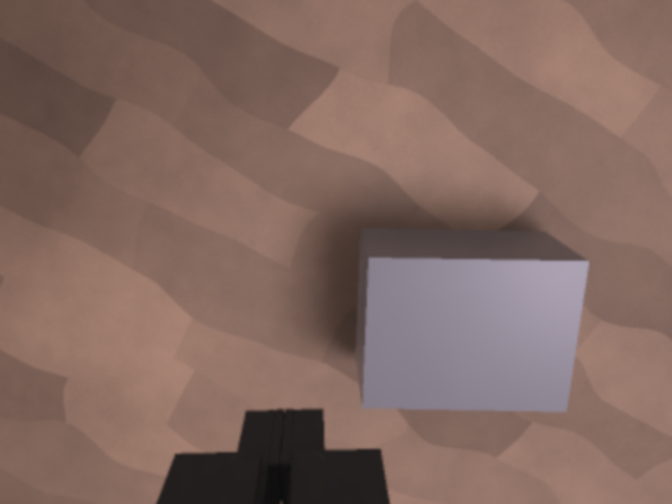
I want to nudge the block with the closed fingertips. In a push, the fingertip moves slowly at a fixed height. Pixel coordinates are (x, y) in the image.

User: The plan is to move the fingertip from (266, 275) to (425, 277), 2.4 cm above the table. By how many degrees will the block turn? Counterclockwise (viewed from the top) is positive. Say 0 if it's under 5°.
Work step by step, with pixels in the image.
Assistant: In the image, it goes mostly right.
The center of mass is at (458, 315).
The push's line passes above the center of mass.
Pushing right, above the center of mass, turns it clockwise.
Answer: -14
